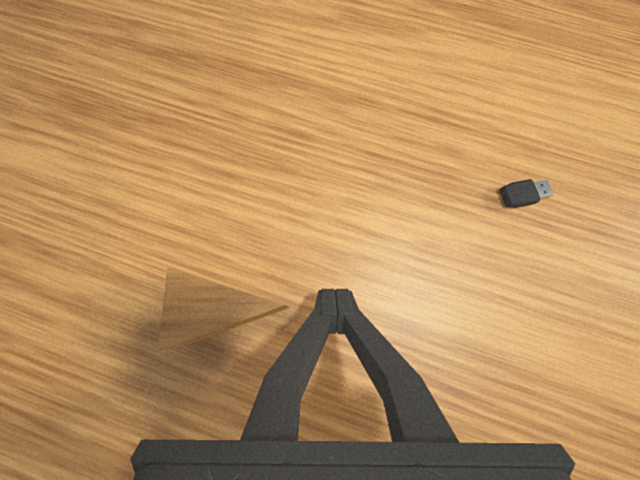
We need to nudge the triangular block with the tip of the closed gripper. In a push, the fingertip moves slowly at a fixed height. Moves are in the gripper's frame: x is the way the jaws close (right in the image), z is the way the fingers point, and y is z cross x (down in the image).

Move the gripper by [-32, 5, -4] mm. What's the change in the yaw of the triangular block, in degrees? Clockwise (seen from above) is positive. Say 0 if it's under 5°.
0

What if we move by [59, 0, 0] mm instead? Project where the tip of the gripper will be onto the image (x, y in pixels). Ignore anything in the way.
[436, 299]

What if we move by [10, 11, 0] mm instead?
[350, 313]
